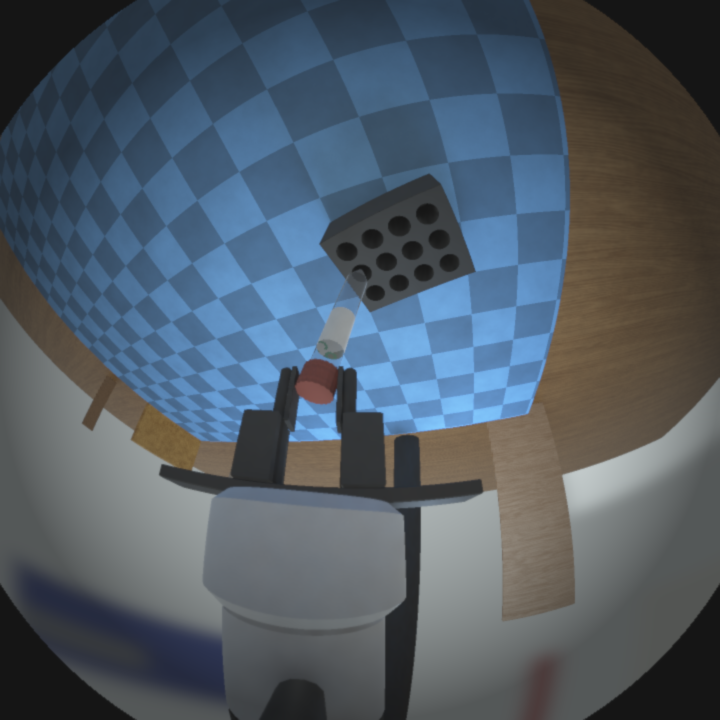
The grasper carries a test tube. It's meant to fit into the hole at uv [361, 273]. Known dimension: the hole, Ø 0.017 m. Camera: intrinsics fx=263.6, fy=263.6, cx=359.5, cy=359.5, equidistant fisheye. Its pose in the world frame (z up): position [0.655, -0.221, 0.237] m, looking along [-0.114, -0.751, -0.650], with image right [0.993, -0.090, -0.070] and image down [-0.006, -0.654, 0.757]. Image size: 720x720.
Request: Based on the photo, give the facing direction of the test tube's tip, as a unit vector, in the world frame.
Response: [0.13, -0.01, -0.99]
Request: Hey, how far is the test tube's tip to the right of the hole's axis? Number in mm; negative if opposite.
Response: -1
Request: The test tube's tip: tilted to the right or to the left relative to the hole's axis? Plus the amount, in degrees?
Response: right, 7°
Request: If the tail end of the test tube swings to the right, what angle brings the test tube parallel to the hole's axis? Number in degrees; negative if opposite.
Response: 7
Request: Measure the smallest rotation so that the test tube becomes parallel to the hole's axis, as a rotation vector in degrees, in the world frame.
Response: [0, 7, 0]
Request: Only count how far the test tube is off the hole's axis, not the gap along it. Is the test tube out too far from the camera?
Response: No
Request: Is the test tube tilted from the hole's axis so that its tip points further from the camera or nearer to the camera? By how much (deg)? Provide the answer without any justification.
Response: nearer, 1°
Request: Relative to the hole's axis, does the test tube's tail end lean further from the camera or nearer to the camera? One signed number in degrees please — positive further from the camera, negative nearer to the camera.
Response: 1
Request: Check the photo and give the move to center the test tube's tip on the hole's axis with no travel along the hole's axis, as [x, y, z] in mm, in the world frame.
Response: [-0.6, -8.9, 0.0]
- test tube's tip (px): (360,271)
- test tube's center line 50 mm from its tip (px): (344,312)
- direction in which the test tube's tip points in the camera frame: [0.20, -0.75, 0.63]
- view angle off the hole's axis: 31°
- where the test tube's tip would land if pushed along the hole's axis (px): (361,263)
